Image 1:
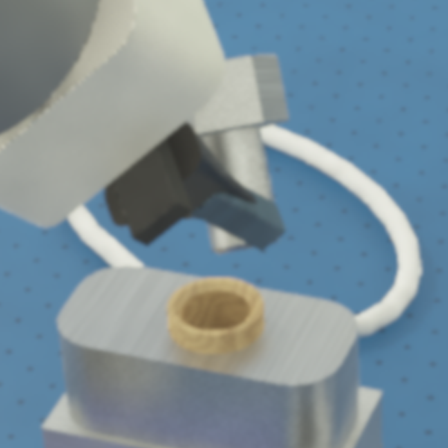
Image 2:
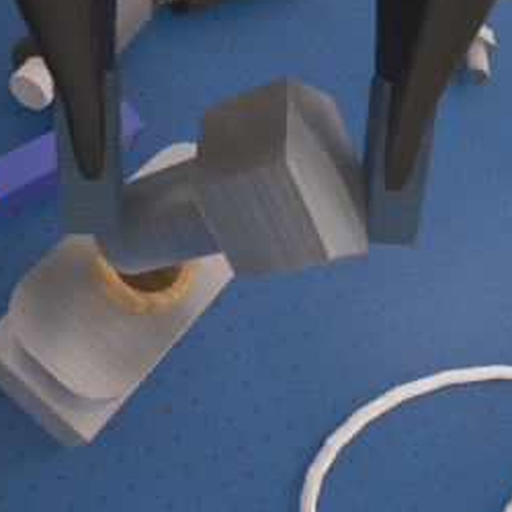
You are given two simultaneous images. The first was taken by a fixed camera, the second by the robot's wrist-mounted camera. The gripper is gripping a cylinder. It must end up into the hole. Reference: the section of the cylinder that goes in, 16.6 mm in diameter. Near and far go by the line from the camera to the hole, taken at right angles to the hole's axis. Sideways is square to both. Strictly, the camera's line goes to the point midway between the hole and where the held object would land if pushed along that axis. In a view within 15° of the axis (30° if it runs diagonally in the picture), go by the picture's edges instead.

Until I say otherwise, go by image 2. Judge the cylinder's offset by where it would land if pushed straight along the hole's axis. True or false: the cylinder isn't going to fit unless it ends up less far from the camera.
False

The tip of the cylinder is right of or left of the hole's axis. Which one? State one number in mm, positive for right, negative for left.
-7.6

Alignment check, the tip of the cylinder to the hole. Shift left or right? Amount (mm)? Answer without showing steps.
Right, 7.6 mm

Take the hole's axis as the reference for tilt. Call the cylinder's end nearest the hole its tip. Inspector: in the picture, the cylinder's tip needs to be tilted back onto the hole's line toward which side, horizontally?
Right

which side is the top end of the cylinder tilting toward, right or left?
right

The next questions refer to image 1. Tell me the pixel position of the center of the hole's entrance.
(215, 305)

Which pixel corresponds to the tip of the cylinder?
(247, 248)

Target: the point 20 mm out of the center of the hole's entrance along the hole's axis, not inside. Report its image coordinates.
(210, 238)

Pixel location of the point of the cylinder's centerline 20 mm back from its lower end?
(231, 164)

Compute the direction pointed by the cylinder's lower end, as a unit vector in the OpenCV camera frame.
[0.19, 0.98, 0.12]

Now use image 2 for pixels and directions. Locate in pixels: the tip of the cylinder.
(119, 232)

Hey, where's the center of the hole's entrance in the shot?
(149, 254)

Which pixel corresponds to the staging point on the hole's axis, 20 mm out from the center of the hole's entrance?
(173, 218)

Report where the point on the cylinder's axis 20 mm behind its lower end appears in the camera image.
(206, 205)

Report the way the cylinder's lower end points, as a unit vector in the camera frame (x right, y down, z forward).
[-0.81, 0.15, 0.57]

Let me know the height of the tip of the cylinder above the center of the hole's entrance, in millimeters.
22.5 mm

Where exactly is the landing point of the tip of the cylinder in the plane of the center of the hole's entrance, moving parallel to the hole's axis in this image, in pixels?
(100, 272)

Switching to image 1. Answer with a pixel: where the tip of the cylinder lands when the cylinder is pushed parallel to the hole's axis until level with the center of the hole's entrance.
(251, 325)
